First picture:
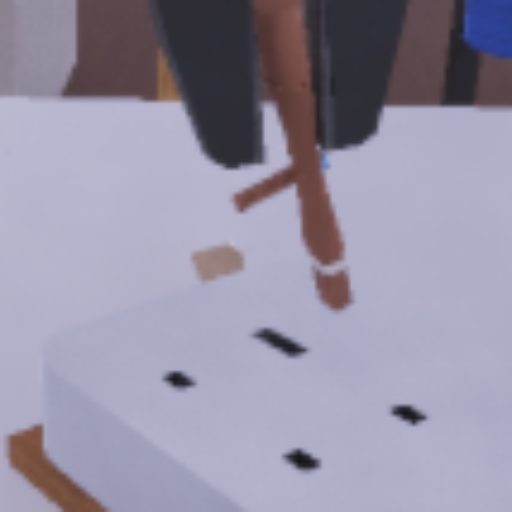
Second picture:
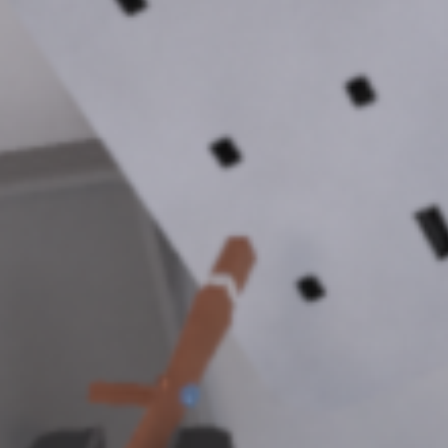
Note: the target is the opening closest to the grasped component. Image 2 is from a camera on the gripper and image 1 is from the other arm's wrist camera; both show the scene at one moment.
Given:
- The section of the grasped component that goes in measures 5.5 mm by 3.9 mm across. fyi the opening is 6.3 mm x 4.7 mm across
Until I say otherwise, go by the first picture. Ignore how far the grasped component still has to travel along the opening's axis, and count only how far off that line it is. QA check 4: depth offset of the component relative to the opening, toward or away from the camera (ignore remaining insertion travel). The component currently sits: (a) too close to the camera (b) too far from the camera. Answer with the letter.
b
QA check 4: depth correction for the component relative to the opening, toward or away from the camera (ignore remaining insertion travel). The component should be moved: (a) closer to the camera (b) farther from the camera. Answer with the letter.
a
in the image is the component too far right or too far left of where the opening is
too far right
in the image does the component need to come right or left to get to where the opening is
left
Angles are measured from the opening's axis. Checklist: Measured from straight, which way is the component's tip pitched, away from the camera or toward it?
The tip is pitched 17° away from the camera.
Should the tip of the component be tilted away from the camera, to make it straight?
No
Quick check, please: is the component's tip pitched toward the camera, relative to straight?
No
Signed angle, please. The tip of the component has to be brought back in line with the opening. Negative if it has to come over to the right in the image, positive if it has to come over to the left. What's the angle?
13°
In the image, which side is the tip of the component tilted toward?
Right
